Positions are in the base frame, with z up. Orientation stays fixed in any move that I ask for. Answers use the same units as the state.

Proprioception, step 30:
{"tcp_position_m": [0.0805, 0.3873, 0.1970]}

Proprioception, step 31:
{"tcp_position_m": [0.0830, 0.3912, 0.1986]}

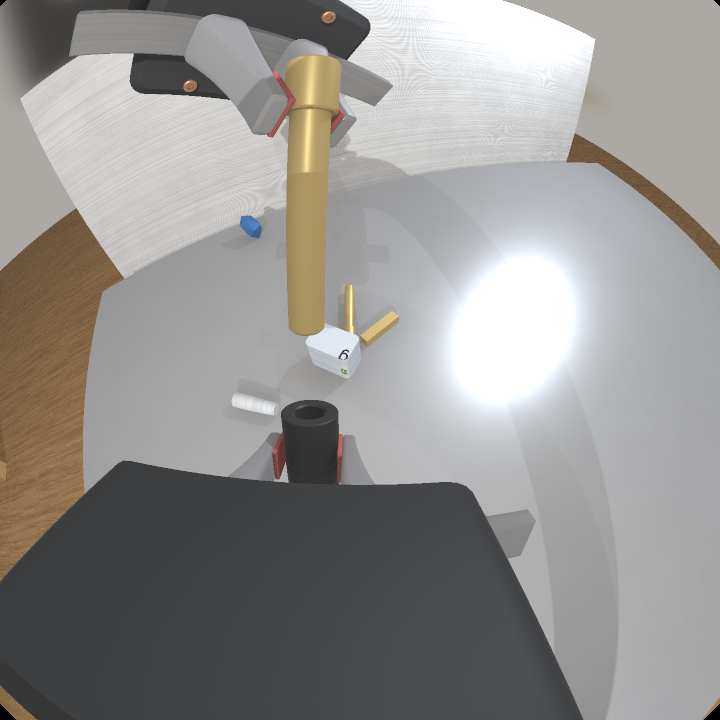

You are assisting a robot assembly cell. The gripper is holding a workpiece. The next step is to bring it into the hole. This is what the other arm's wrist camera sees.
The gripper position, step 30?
[0.0805, 0.3873, 0.1970]
